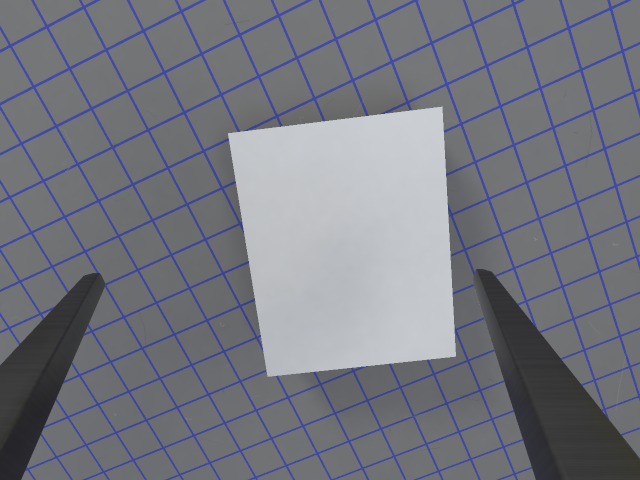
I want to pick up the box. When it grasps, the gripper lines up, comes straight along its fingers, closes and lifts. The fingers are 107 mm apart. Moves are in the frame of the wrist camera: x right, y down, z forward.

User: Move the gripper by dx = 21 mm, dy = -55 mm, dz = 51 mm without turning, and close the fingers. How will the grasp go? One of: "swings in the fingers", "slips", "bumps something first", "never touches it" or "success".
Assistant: never touches it

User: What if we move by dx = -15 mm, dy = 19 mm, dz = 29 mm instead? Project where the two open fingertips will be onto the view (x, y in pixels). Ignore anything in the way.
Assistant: [100, 325] and [402, 322]

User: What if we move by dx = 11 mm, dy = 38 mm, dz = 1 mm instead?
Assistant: [140, 410] and [509, 407]

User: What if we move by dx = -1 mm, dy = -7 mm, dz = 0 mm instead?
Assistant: [100, 253] and [471, 249]
